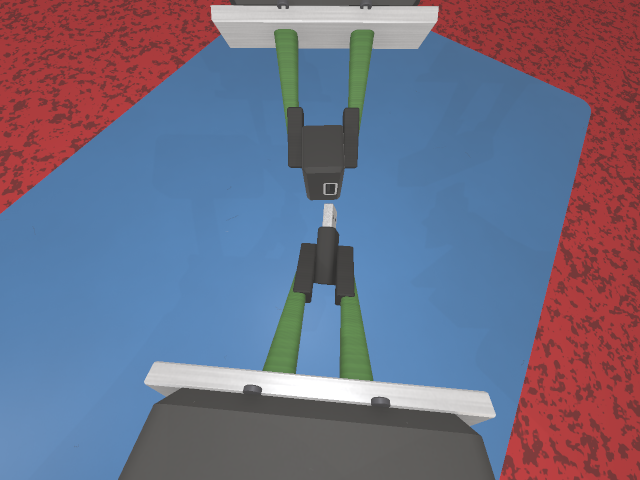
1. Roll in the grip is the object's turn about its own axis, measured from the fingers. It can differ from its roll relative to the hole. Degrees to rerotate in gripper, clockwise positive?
+12°

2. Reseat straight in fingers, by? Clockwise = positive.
+12°

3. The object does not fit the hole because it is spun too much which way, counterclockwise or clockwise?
counterclockwise

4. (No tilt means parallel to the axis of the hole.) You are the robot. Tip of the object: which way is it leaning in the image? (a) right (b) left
a

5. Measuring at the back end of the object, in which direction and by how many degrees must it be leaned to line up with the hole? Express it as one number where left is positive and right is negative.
-6°

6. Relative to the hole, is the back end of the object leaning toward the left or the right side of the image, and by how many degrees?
Toward the left side, 6 degrees
